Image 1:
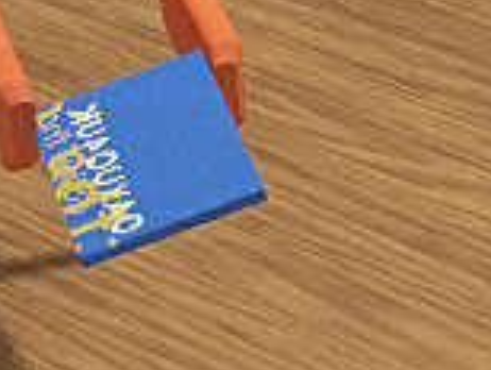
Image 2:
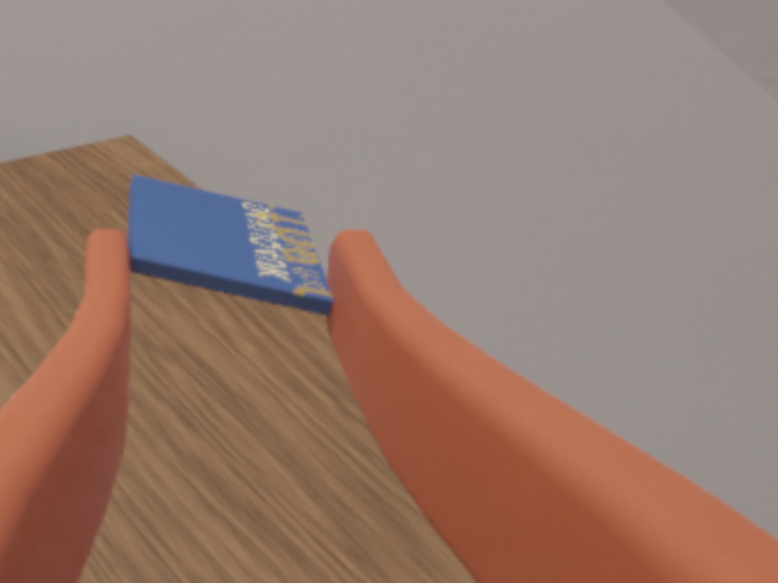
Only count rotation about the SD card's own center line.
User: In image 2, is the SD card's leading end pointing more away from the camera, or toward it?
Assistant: away
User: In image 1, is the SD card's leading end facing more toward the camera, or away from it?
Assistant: toward
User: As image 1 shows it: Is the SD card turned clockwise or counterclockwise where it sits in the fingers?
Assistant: counterclockwise
